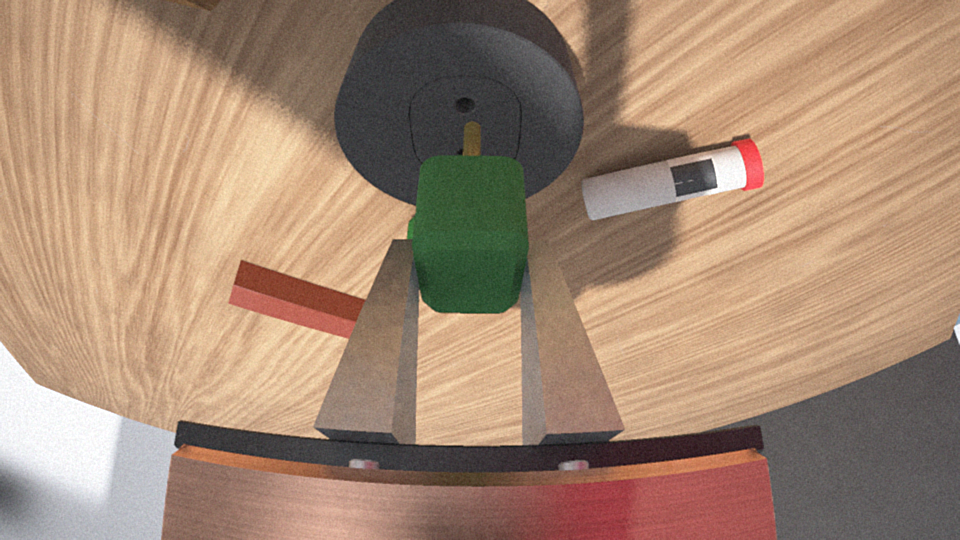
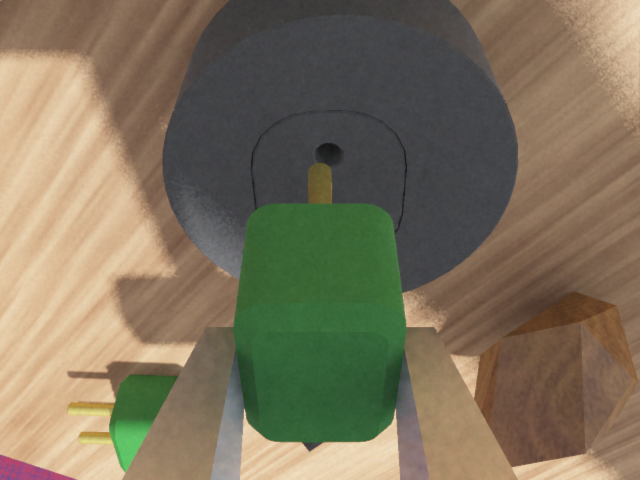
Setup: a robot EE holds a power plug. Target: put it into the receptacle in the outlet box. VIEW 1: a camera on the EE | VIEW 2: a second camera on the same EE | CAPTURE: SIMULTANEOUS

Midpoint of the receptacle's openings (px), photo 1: [465, 131]
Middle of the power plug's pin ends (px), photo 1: [471, 152]
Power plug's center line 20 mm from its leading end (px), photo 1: [471, 206]
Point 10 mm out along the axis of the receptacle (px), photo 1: [464, 155]
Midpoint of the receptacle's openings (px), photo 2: [329, 193]
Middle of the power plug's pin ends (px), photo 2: [320, 209]
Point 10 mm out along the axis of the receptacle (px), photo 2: [329, 224]
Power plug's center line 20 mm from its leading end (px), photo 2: [320, 280]
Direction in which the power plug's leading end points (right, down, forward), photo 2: [0.00, -0.67, 0.74]
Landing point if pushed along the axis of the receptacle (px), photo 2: [320, 187]
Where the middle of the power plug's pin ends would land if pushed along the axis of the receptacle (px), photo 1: [472, 135]
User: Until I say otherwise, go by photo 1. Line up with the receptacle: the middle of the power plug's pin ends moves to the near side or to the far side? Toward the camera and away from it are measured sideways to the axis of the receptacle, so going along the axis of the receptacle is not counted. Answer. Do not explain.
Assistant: Near side
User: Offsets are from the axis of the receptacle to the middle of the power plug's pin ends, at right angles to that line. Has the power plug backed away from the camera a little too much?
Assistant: Yes
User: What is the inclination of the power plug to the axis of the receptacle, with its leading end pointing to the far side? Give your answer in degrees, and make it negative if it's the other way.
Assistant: 0
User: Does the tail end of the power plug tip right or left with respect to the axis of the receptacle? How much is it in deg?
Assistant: 0 deg
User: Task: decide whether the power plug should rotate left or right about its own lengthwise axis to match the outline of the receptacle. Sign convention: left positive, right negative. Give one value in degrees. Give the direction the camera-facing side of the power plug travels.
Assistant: +1
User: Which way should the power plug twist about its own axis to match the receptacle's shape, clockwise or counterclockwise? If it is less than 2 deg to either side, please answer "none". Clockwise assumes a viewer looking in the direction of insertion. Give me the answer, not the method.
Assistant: none
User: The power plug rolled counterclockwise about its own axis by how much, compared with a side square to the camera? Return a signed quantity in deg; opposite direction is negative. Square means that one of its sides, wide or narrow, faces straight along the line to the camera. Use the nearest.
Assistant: 0
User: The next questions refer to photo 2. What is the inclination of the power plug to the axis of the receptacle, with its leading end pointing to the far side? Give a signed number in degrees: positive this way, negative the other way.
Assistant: 0
